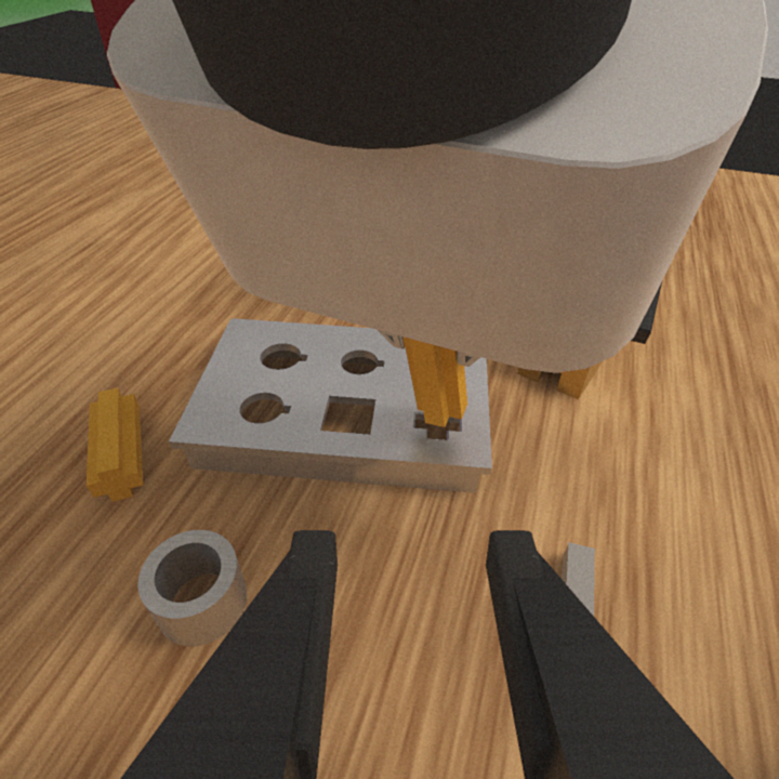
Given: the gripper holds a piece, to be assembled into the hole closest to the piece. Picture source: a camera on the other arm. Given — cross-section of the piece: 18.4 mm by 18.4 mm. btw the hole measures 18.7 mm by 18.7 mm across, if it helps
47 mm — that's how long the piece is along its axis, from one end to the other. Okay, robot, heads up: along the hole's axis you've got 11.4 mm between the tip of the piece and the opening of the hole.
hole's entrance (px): [437, 421]
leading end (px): [442, 406]
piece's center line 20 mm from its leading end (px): [437, 373]
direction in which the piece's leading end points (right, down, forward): [0.16, 0.64, 0.75]
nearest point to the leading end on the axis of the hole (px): [439, 402]
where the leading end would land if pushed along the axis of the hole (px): [440, 426]

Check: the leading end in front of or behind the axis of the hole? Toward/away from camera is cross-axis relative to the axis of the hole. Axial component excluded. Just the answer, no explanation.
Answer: in front

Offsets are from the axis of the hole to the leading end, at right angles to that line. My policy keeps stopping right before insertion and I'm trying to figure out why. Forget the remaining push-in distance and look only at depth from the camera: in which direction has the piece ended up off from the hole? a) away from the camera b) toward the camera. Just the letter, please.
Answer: b

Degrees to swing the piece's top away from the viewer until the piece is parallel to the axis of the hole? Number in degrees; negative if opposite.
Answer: 7

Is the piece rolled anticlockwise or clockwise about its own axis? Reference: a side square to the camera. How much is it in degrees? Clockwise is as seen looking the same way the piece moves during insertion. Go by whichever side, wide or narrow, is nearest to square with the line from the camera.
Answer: 25° clockwise

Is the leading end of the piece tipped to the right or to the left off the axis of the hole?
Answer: right

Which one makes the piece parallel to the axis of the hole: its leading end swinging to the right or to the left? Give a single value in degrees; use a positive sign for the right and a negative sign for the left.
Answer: -9

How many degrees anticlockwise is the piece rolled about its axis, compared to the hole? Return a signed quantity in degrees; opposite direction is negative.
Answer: -17

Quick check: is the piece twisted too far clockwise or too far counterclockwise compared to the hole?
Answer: clockwise

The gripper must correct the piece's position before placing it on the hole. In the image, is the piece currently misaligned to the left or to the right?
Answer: To the right

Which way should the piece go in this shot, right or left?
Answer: It should go left.
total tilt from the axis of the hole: 12°
